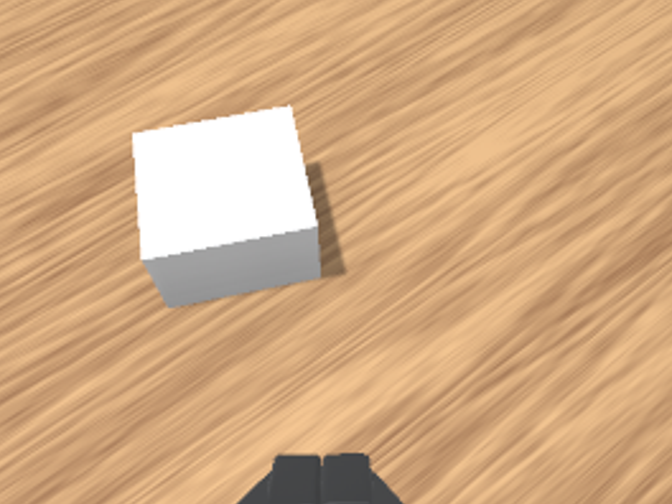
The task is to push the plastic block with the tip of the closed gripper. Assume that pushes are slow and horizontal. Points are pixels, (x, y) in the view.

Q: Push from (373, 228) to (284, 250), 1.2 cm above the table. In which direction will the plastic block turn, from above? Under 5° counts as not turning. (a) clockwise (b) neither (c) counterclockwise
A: a
